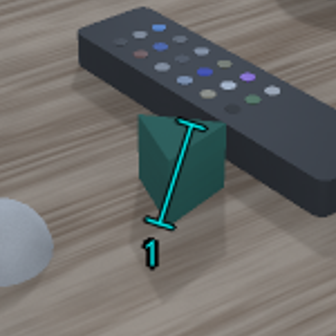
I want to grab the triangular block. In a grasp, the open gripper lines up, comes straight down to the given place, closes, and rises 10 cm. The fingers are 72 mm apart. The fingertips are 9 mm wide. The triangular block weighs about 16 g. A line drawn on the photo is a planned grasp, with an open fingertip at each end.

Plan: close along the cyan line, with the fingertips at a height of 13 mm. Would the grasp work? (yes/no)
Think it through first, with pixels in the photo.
Open fingertips: (159, 223) and (191, 124)
Way in: clear.
The fingers overlap it by 18 mm from their tips.
Width at the pads: 30 mm
Once gripped, the pads press on it head-on.
Weight: about 16 g
Center of mass: (177, 165), 6 mm horizontally from the middle of where it's gripped
The pads can hold that.
Answer: yes
